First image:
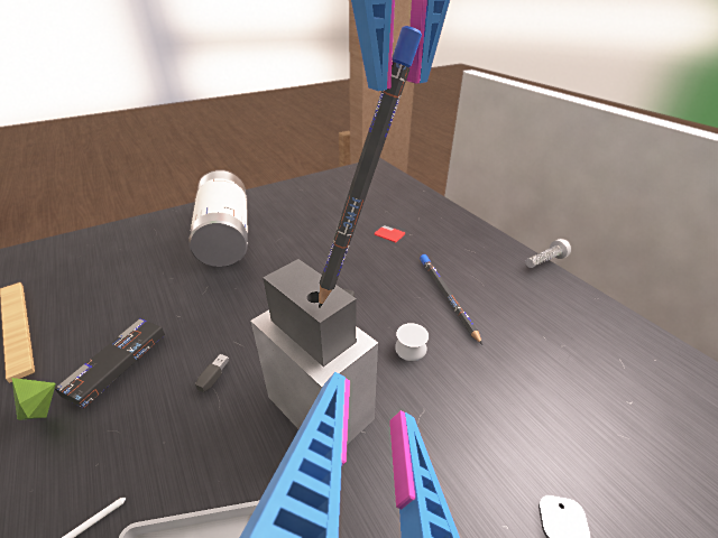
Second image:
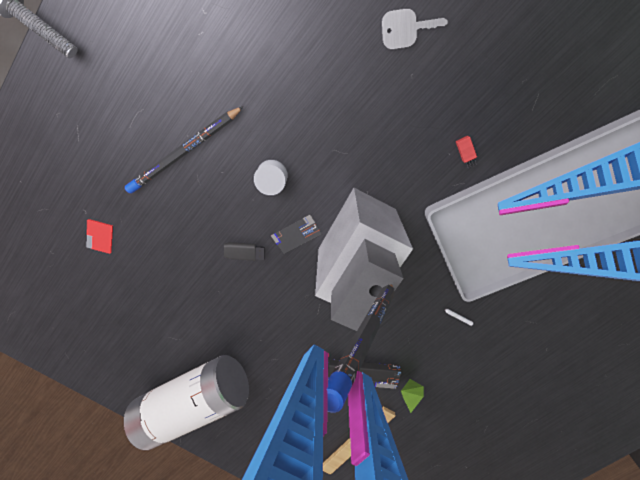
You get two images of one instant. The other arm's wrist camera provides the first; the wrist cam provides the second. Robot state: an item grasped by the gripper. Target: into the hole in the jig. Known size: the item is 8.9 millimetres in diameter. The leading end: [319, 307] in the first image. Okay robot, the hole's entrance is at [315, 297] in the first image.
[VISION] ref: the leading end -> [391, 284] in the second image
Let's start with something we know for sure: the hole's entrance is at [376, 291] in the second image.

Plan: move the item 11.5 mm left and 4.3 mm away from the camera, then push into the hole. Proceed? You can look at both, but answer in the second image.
Not yet. Swing the item's tail end 13.4° right and 17.9° away from the camera, pivoting on its leading end. Then make that move, and slide it straight in.
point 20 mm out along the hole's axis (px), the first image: [312, 270]
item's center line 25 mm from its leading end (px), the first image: [332, 268]
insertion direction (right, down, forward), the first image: [0.00, 0.79, 0.61]
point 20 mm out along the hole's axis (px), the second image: [379, 307]
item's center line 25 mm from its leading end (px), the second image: [385, 296]
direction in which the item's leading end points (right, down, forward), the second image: [0.31, -0.18, 0.93]
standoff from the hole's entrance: 2.9 mm
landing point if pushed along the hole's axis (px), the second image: [391, 282]
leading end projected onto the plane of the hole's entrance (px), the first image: [319, 311]
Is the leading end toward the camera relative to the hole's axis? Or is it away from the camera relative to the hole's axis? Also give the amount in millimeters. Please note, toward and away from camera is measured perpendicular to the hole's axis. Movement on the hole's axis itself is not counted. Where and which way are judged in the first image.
12.2 mm toward
